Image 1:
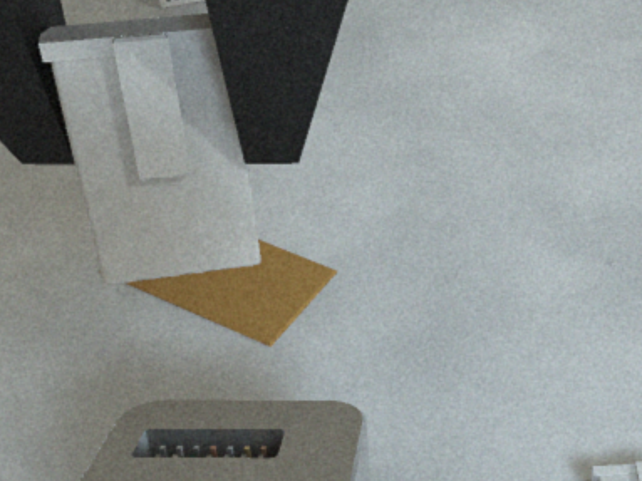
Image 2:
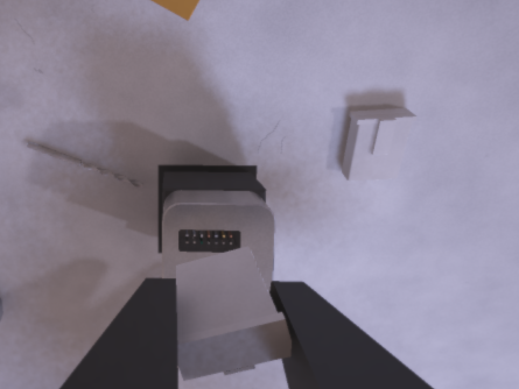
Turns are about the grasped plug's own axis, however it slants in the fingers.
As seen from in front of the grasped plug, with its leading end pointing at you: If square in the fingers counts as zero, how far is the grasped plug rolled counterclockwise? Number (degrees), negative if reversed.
-18
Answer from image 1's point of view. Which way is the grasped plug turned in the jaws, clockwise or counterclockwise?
Counterclockwise
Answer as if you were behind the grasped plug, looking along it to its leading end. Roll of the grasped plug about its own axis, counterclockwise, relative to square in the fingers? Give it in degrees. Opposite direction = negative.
18
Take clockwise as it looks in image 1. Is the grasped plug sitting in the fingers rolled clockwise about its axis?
No
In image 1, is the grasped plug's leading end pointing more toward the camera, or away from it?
Away
